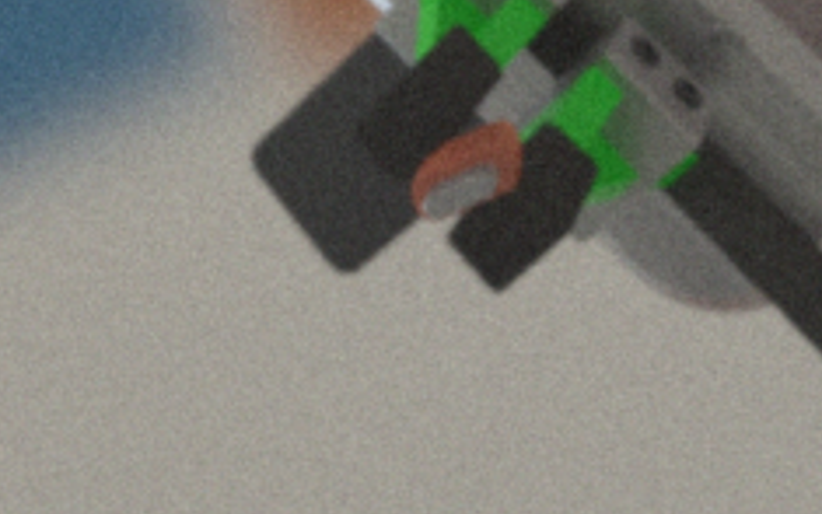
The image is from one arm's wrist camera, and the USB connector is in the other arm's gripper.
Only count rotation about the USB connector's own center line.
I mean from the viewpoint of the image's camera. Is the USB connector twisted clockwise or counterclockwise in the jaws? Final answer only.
Clockwise
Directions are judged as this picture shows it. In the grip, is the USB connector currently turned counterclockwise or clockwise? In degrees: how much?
Clockwise, 20°
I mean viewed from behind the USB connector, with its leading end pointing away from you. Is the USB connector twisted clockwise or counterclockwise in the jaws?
Counterclockwise
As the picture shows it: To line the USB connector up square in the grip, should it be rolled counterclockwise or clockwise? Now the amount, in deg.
Counterclockwise, 20°
